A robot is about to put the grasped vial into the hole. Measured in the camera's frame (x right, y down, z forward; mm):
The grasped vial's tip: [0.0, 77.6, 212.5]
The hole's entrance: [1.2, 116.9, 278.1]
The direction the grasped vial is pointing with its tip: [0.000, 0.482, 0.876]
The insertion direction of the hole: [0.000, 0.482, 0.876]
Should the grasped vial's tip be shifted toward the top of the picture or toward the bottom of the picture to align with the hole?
down

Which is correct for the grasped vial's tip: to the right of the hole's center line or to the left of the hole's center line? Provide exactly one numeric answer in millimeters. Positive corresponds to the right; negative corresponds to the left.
-1

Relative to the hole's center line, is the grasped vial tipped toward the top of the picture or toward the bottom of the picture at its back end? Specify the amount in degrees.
0.0°
